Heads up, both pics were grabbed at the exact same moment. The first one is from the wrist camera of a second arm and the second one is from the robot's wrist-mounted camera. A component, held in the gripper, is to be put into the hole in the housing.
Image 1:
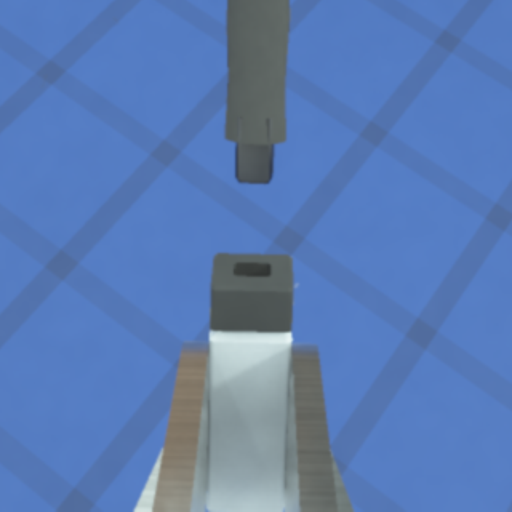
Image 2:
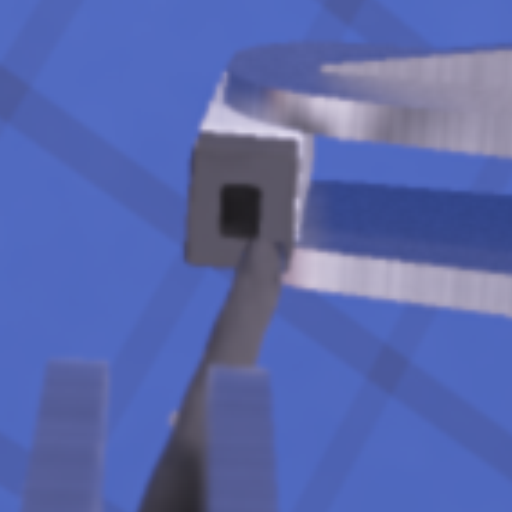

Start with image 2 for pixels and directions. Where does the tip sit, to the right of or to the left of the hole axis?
Right
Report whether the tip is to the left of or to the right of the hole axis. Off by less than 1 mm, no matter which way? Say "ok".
Right
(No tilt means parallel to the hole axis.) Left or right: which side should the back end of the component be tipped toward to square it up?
Right
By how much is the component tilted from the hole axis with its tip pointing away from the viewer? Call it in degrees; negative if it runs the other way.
-1
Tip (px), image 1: (254, 179)
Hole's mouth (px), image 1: (252, 269)
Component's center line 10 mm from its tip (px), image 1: (256, 94)
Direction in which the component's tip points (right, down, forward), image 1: [-0.03, 0.96, 0.27]
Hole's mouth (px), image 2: (240, 211)
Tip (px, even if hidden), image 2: (264, 264)
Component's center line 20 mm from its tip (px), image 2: (230, 355)
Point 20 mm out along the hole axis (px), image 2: (216, 288)
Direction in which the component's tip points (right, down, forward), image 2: [0.12, -0.07, 0.99]
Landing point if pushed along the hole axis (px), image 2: (277, 216)
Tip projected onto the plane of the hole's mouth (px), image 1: (251, 282)
